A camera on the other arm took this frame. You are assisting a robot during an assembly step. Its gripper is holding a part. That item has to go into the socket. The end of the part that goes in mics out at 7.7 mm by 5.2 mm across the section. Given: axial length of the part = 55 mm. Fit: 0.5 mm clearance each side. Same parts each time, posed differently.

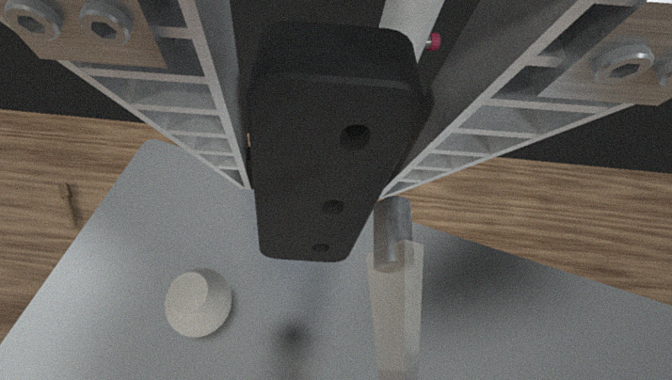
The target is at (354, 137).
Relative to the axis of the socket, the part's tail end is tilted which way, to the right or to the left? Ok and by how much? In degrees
left, 4 degrees
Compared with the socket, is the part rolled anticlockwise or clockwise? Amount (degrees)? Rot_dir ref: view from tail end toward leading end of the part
clockwise, 22 degrees
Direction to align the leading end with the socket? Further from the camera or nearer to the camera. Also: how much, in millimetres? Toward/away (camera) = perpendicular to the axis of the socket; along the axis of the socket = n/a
nearer, 1 mm
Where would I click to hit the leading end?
(391, 203)

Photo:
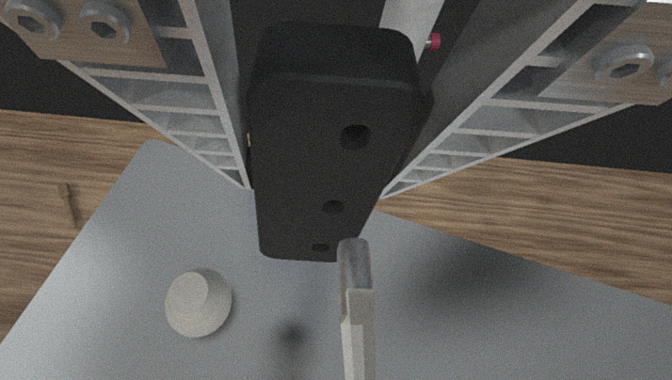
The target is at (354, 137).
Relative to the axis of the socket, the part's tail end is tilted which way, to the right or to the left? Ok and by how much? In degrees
0 degrees
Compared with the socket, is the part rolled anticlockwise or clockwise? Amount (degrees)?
anticlockwise, 2 degrees
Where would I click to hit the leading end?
(352, 246)

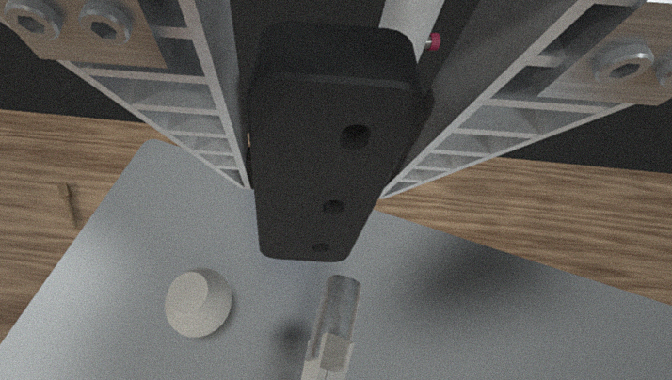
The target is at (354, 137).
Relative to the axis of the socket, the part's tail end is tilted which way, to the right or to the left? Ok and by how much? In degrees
left, 14 degrees
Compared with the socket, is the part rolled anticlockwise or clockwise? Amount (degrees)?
clockwise, 9 degrees
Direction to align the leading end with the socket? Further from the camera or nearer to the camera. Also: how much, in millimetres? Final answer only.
further, 2 mm
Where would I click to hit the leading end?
(342, 283)

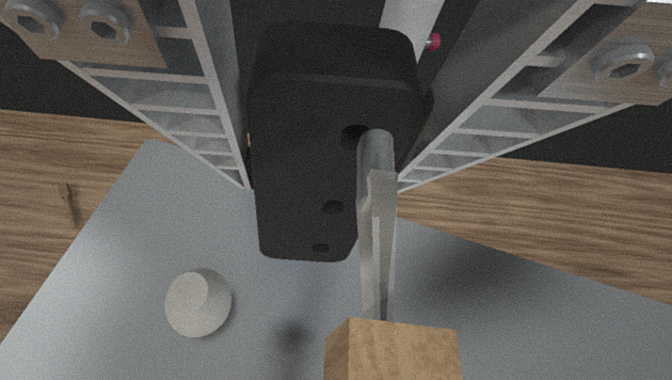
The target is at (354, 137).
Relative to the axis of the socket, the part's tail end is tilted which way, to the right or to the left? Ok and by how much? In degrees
left, 4 degrees
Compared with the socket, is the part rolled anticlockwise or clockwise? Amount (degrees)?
0 degrees
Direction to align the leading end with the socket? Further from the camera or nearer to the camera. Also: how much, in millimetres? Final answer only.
further, 12 mm
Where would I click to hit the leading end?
(374, 142)

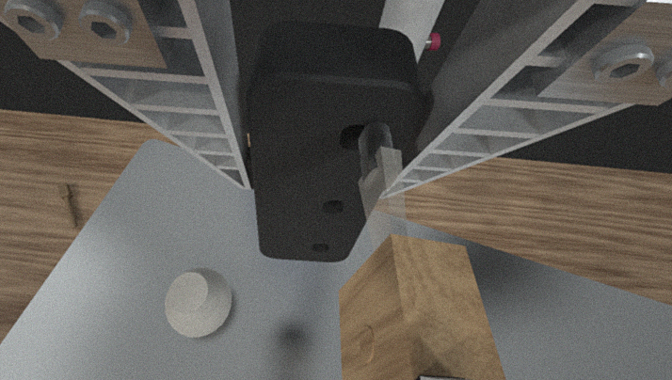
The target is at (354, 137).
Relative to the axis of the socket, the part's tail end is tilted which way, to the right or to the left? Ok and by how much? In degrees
right, 2 degrees
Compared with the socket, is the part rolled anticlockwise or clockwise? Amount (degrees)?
clockwise, 10 degrees
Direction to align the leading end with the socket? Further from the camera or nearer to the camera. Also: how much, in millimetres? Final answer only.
further, 2 mm
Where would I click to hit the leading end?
(373, 134)

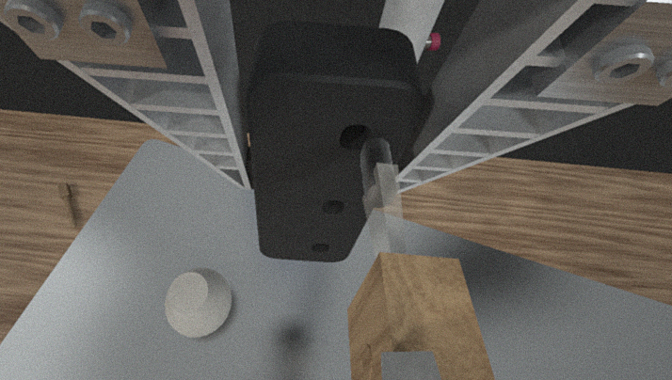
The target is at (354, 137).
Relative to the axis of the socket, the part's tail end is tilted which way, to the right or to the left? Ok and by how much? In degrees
right, 2 degrees
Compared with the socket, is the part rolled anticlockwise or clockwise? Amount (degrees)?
clockwise, 2 degrees
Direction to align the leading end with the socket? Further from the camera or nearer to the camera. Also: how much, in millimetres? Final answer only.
nearer, 1 mm
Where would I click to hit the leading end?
(373, 150)
